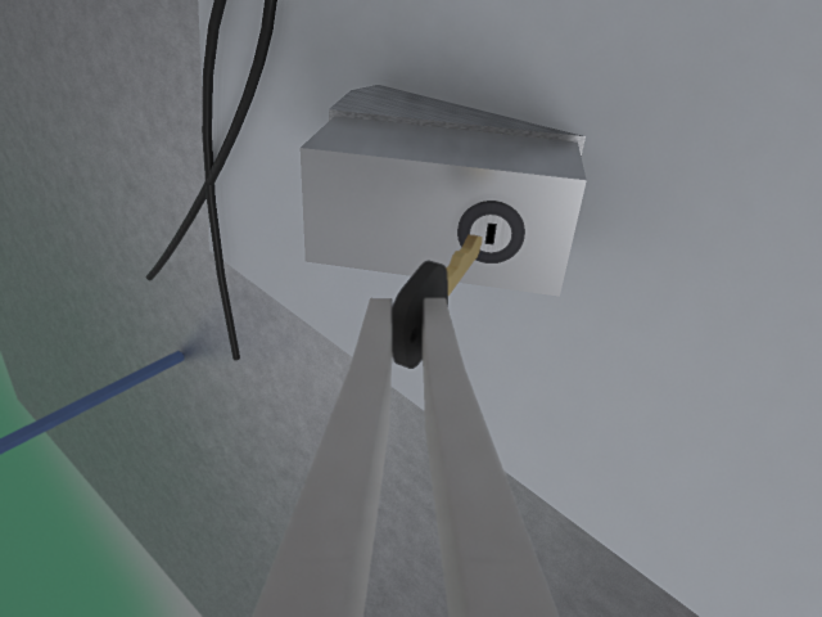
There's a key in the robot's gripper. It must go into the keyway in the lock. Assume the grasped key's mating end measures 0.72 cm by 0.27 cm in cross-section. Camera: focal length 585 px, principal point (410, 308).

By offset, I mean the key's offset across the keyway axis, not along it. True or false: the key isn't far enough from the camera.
True
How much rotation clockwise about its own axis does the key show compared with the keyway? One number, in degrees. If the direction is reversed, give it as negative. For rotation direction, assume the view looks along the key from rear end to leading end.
-3
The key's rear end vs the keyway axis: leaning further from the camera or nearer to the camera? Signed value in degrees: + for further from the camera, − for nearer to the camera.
+12
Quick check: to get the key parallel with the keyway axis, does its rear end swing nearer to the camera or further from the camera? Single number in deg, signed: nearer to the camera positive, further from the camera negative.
+12
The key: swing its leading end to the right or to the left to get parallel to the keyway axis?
Left
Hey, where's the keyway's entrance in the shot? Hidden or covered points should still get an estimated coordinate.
(490, 233)
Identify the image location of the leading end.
(477, 238)
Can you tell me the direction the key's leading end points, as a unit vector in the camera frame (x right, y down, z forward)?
[0.48, -0.61, 0.63]
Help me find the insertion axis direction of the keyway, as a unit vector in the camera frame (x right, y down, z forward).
[0.17, -0.53, 0.83]
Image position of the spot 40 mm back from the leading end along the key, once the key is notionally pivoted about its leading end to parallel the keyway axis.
(463, 317)
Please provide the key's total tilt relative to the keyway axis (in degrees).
22°
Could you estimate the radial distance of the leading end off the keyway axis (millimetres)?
11.1 mm
